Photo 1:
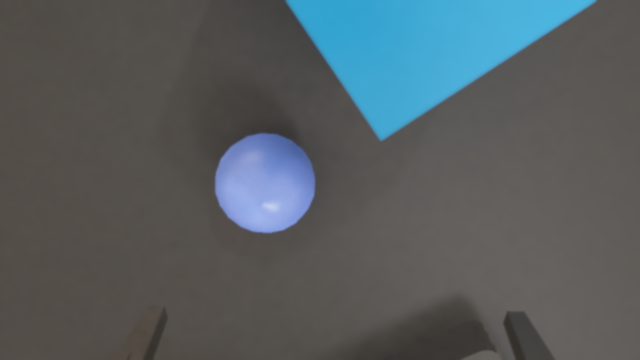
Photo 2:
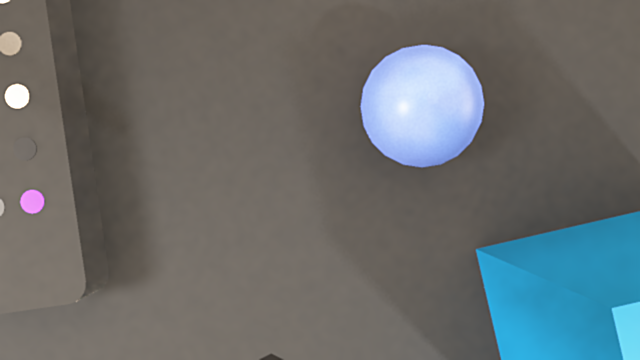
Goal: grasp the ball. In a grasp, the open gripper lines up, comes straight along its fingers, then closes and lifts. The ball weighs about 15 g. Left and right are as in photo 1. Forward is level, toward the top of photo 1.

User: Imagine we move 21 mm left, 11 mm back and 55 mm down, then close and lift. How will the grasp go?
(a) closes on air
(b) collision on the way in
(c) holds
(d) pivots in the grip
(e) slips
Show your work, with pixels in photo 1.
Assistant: Open fingertips: (164, 247) and (392, 250)
Their height above the table: 22 mm
Way in: clear.
Between the pads: nothing. They close 6 mm to the side of it.
Answer: a

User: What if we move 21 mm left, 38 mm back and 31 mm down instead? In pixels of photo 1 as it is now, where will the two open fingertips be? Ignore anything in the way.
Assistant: (152, 346) and (398, 351)

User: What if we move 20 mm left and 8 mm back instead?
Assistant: (96, 334) and (424, 340)

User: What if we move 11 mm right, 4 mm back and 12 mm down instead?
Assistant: (220, 299) and (527, 304)

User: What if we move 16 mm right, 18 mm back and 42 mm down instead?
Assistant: (257, 281) and (502, 285)
